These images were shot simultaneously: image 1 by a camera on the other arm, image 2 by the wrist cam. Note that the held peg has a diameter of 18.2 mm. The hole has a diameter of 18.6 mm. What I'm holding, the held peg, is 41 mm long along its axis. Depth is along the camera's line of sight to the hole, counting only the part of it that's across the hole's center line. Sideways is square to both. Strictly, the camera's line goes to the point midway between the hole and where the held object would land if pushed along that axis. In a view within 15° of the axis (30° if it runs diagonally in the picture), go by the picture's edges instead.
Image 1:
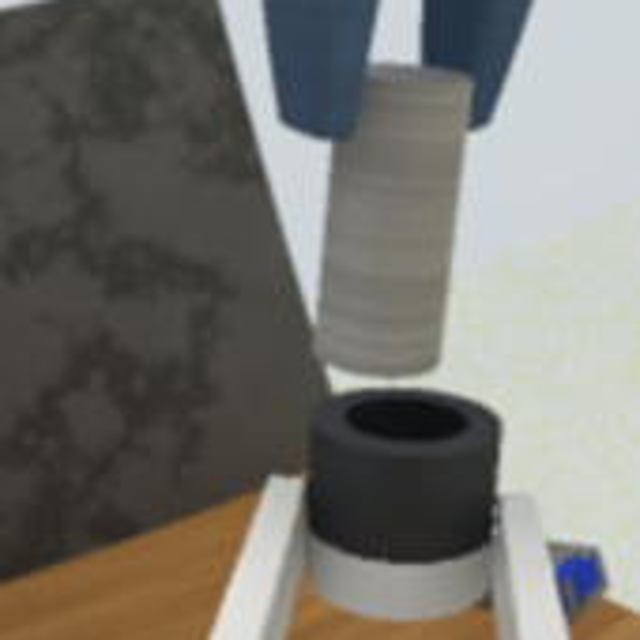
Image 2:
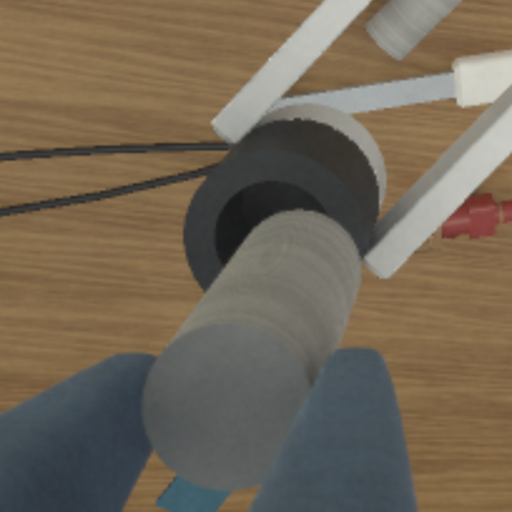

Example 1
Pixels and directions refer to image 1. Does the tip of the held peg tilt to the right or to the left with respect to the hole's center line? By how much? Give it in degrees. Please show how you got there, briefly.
Tip at (377, 353)
30 mm back along its center line: (397, 149)
If it were straight, that would be at (389, 146)
The difference has a component of 8.3 px to the right
At about 7.33 px/mm, that's 8.3 / 7.33 = 1.1 mm
Its back end leans asin(1.1 / 30) = 2° that way, so its tip points to the left
So: left, 2°

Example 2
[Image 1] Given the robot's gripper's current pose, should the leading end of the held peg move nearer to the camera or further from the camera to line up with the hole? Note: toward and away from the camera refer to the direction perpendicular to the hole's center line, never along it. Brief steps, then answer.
Image 1: tip at (377, 353), hole at (406, 418)
Image 2: tip at (299, 271), hole at (274, 238)
Let g be the gap along the axis, d the offset away from image 1's camera, and s the offset to the right in image 1
s ≈ -4.8 mm
In image 1 it looks 9.1 mm out along the axis: 0.93 g + 0.36 d + 0.01 s = 9.1
In image 2 it looks 2.3 mm out along the axis: 0.43 g + 0.88 d - 0.19 s = 2.3
Solving: g = 11.4 mm, d = -4.0 mm
So: further

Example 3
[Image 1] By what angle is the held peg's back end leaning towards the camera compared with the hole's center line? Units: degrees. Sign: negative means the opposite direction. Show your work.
If it were straight, the held peg would be seen about 72° from end-on
It's seen about 68° from end-on
Its back end leans 72 - 68 = 4° nearer to the camera, so its tip points further from the camera
So: +4
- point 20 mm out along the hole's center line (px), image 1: (415, 290)
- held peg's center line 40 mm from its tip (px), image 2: (228, 404)
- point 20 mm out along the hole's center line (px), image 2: (240, 297)
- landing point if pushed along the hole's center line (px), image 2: (314, 240)
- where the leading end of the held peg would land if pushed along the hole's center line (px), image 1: (372, 426)

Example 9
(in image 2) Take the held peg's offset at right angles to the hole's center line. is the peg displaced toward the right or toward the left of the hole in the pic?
toward the right

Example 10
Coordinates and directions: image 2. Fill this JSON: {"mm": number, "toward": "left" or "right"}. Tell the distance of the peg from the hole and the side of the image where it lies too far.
{"mm": 5.7, "toward": "right"}
